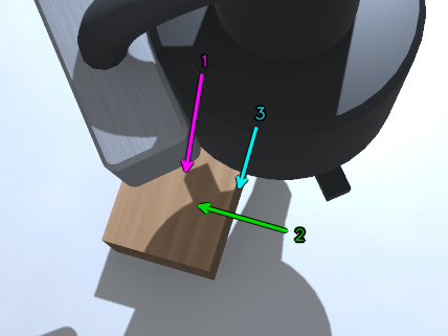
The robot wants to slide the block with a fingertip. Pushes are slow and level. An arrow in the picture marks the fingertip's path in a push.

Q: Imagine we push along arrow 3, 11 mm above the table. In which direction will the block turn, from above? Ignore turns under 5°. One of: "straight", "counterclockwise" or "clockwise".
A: clockwise
